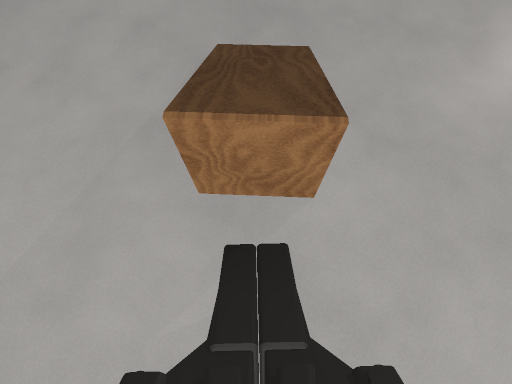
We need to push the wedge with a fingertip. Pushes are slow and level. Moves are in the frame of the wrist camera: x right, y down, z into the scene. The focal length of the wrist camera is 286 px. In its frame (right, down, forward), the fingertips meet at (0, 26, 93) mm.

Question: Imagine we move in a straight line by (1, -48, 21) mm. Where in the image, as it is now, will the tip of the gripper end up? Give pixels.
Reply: (258, 136)

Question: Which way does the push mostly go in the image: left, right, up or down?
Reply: up

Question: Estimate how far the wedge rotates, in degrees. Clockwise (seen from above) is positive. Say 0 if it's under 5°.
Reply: 0
